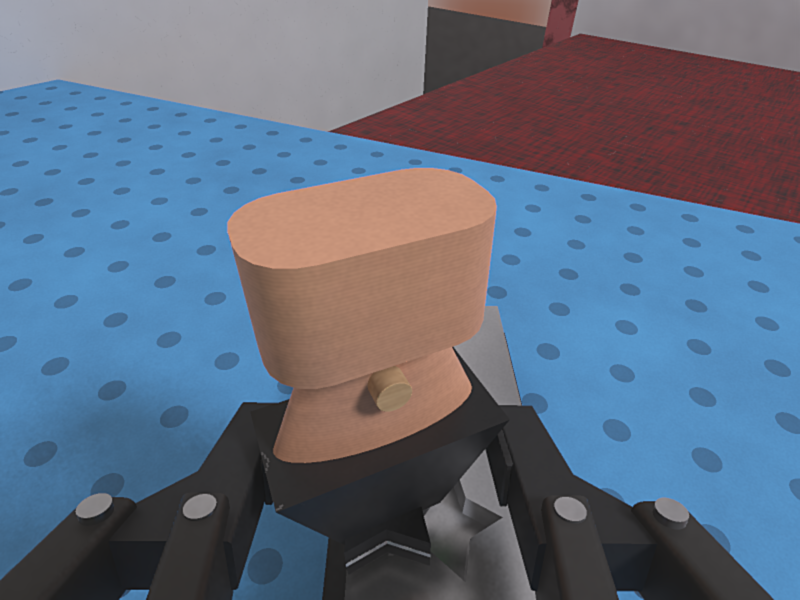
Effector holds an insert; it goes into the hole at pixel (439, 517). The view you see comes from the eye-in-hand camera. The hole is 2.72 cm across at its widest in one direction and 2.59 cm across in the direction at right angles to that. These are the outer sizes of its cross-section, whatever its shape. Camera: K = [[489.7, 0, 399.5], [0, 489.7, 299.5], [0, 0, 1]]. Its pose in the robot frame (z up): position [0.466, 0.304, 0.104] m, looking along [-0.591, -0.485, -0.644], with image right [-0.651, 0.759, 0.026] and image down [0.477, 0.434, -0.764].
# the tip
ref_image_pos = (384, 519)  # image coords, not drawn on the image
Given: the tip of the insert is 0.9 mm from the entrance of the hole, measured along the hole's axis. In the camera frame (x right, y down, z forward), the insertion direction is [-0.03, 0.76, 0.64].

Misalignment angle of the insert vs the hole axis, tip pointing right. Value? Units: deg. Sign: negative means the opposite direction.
2
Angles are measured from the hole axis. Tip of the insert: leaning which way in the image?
Right
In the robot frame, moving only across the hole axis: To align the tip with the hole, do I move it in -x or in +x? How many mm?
-x, 8.8 mm
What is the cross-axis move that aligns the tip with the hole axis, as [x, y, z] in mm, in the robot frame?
[-8.8, 8.7, 0.0]
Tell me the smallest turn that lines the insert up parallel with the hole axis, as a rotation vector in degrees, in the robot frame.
[-3, 0, 0]
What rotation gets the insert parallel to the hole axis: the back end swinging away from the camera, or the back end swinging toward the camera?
toward
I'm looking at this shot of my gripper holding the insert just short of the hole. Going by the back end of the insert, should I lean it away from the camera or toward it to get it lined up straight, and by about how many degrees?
Toward the camera, 2°
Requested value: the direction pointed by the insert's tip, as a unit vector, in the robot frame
[0.01, 0.06, -1.00]
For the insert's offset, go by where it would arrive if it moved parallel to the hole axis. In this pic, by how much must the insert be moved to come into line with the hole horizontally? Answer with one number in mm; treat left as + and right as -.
-12.2 mm
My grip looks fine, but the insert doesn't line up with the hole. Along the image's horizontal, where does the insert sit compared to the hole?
To the left of it.
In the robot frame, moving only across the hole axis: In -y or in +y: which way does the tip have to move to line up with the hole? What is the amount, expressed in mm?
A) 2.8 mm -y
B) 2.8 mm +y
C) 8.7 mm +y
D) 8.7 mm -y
C
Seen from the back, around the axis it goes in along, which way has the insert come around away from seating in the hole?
Counterclockwise
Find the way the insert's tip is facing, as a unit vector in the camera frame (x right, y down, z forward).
[0.01, 0.79, 0.61]
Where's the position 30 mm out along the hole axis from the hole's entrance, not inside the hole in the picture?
(452, 439)
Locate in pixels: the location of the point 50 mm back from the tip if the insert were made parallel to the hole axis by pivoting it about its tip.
(386, 366)
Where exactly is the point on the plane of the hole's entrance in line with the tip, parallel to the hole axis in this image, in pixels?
(384, 521)
